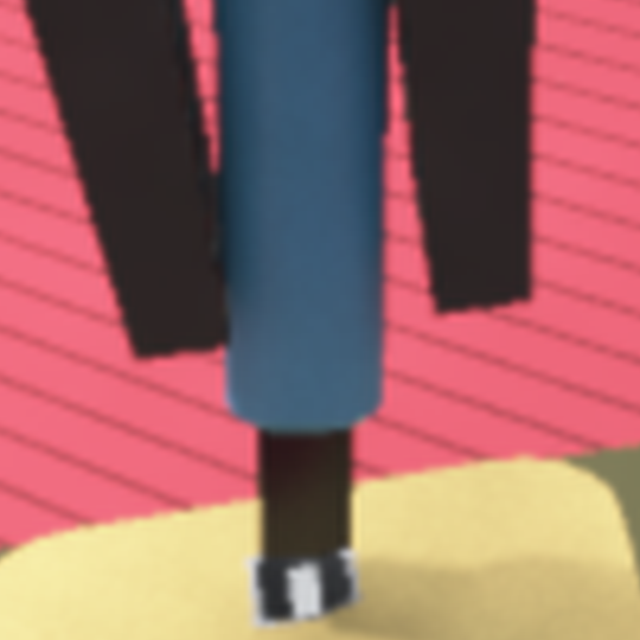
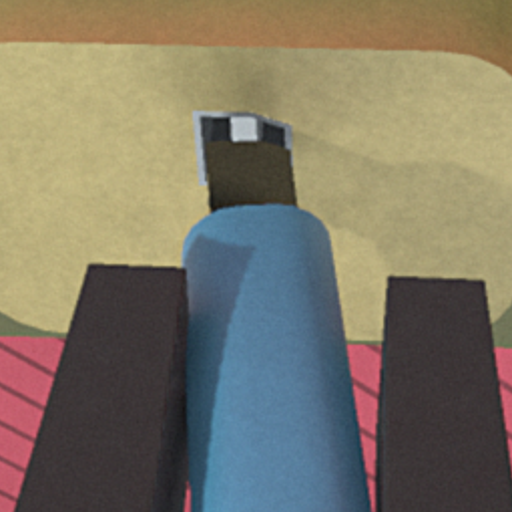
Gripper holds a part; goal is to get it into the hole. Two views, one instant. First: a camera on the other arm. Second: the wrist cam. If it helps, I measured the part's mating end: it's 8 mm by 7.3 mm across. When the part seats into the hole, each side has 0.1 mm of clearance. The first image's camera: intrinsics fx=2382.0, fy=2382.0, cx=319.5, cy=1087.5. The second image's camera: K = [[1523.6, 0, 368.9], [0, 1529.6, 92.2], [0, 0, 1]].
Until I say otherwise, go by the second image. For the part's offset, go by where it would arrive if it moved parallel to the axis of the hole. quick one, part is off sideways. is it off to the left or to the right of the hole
to the right
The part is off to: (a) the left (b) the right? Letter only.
b
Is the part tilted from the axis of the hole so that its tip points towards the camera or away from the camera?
Away
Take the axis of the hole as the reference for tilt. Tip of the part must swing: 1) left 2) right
2
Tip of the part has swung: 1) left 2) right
1
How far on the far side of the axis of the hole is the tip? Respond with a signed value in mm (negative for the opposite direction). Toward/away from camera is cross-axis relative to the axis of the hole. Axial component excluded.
-1.1
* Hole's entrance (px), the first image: (304, 584)
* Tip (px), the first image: (305, 534)
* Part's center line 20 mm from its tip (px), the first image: (302, 290)
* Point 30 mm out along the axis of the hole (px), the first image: (245, 246)
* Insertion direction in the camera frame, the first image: [0.13, 0.64, 0.76]
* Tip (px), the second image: (248, 175)
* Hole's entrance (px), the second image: (244, 149)
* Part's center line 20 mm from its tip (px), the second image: (263, 336)
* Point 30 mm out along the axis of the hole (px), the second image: (212, 430)
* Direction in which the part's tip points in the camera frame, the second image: [-0.12, -0.57, 0.81]
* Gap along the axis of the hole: 4.1 mm
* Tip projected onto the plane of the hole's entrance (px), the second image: (252, 142)
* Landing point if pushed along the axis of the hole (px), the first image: (312, 575)
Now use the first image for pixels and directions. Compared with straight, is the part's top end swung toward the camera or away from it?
The top end is swung away from the camera.
